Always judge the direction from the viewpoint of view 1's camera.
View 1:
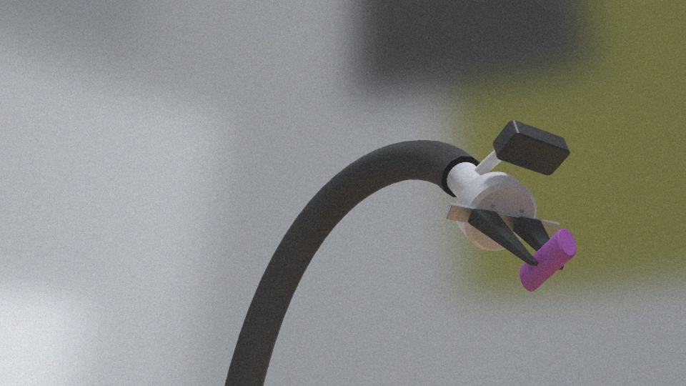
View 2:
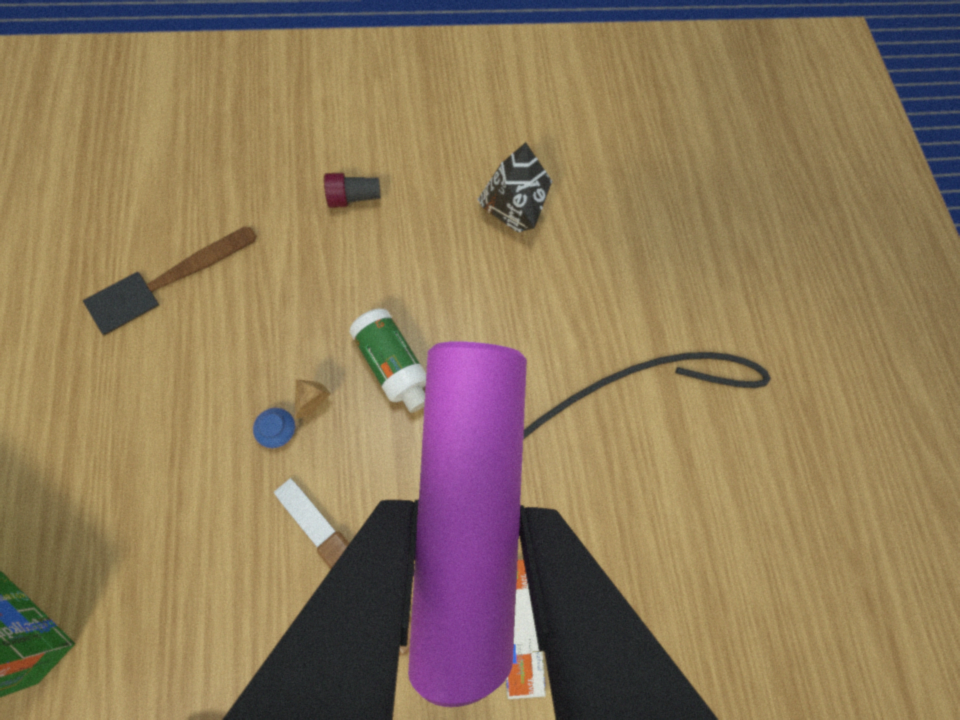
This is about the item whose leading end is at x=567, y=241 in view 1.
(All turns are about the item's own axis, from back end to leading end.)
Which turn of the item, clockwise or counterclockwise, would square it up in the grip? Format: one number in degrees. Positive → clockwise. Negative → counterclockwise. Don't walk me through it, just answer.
-16
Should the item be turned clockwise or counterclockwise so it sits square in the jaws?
counterclockwise
